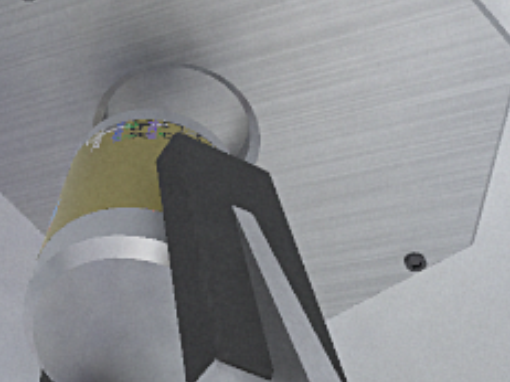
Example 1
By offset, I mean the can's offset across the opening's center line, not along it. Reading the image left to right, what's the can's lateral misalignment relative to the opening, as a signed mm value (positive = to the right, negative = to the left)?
-3.1 mm
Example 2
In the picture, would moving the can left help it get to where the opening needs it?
No
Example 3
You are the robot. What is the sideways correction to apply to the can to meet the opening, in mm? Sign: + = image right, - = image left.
+3.1 mm
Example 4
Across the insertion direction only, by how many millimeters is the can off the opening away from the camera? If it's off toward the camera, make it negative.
-3.0 mm
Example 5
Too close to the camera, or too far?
Too close.
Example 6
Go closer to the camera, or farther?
Farther.
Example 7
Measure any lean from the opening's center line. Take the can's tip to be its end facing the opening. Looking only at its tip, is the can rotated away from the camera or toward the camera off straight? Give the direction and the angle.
Away from the camera, 2°
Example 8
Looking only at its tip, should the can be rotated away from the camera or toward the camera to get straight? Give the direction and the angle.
Toward the camera, 2°
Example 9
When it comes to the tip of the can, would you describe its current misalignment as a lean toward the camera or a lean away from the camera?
Away
